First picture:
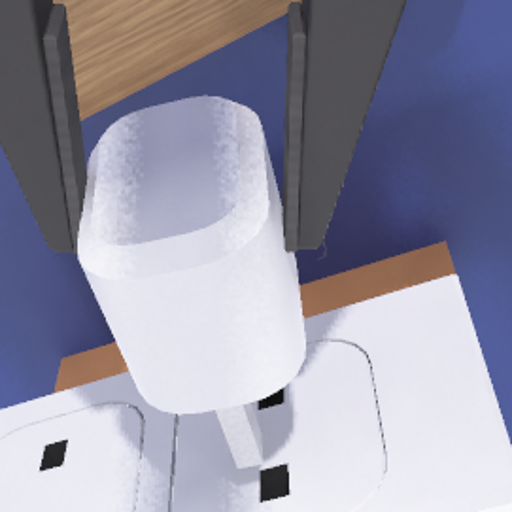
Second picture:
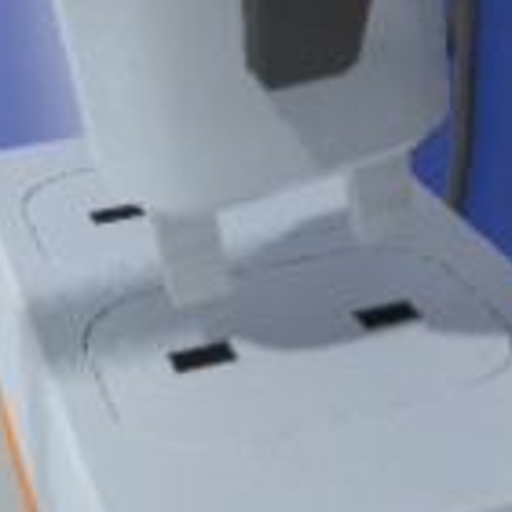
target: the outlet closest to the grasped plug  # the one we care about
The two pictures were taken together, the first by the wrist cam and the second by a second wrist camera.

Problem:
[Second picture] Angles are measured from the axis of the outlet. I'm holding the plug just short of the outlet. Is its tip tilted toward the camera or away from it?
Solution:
Away from the camera.

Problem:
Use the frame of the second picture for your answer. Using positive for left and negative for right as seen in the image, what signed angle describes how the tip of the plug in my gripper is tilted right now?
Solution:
-5°

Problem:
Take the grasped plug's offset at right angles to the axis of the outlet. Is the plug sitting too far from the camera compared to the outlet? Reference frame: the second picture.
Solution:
Yes

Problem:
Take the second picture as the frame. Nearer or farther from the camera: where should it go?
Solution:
nearer
